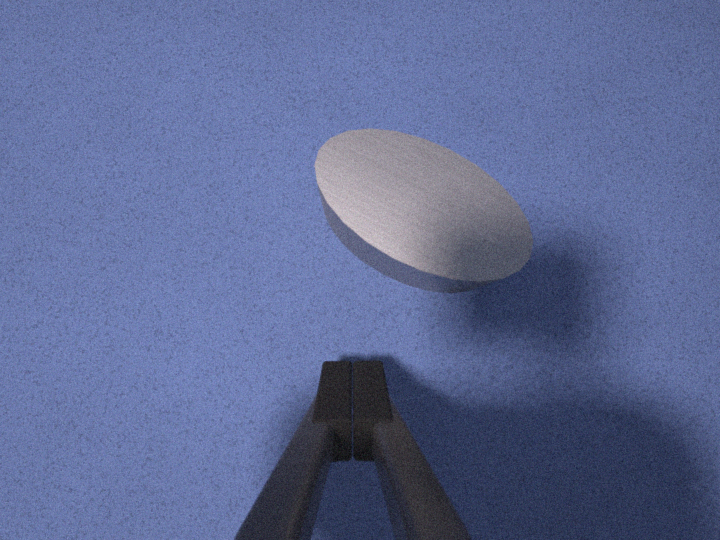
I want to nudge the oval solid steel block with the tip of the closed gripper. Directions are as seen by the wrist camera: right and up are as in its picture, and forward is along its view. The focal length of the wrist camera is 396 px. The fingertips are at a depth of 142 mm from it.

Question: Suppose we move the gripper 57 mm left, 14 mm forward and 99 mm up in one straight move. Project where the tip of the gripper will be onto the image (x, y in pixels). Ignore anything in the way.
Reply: [209, 115]

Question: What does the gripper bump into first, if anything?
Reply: Nothing

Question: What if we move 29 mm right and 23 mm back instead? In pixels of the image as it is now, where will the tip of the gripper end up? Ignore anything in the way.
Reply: [447, 396]

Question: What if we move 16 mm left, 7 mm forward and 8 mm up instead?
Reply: [309, 350]
